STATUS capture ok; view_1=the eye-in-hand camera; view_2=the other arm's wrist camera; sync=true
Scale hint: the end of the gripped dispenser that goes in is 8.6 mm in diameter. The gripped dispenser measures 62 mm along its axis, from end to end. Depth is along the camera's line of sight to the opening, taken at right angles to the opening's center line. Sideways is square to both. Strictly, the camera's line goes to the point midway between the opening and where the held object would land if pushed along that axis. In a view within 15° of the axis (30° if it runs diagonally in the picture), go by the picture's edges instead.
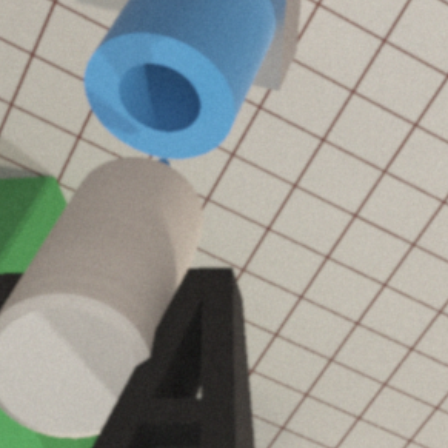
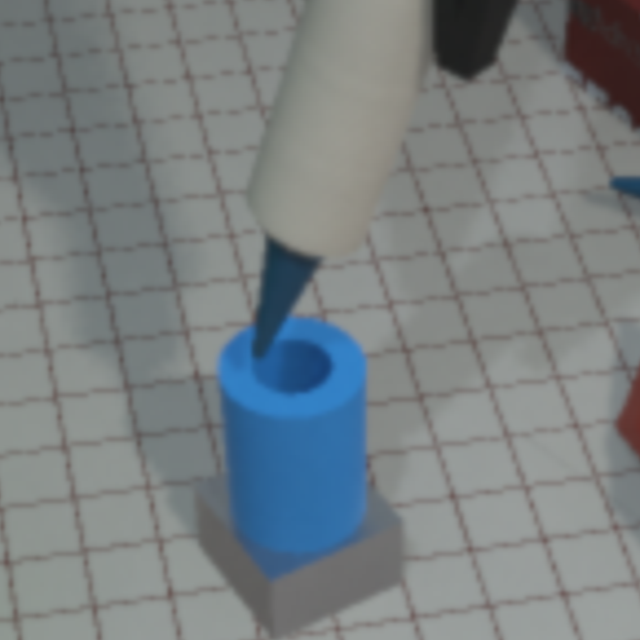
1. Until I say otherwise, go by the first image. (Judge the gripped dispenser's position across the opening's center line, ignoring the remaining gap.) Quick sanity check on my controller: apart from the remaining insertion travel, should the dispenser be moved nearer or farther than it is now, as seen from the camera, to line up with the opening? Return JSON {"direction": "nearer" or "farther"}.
{"direction": "nearer"}
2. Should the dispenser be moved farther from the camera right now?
No
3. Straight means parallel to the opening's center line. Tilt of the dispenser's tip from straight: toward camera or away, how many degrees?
Away, 20°
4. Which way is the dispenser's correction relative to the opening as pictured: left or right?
Left
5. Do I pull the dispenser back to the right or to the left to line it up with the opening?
left
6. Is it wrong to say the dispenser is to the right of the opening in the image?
No
